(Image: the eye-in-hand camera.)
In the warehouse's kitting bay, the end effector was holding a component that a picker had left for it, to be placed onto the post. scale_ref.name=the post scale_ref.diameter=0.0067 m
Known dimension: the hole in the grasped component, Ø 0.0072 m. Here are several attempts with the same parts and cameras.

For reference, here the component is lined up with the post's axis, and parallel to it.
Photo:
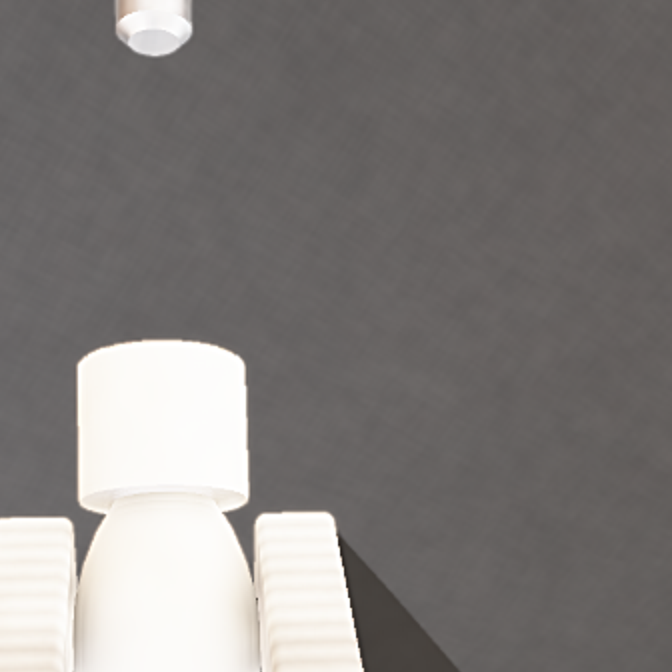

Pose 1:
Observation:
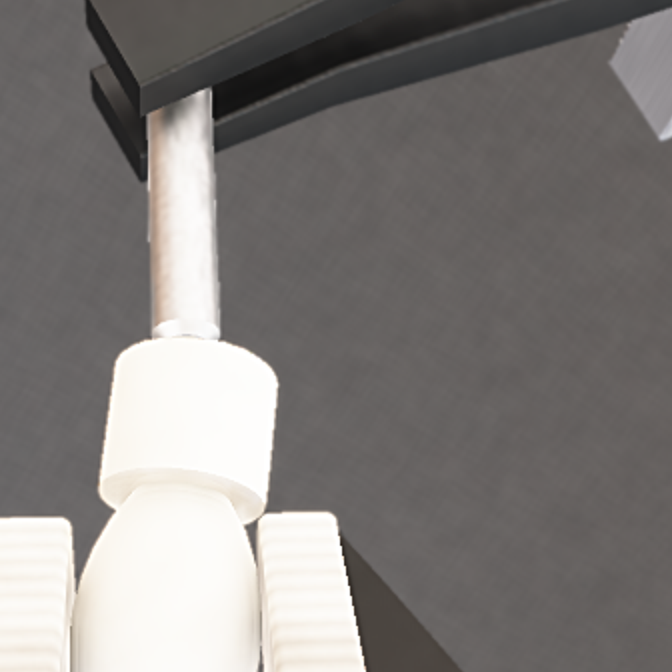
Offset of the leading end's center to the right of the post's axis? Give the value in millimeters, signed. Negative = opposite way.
+0.9

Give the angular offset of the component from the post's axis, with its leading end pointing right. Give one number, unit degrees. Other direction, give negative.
+8

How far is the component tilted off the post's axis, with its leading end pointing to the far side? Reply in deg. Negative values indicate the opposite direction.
+1

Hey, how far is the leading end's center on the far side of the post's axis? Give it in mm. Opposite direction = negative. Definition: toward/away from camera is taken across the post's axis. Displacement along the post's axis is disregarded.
-11.1
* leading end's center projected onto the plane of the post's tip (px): (194, 287)
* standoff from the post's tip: 8.5 mm
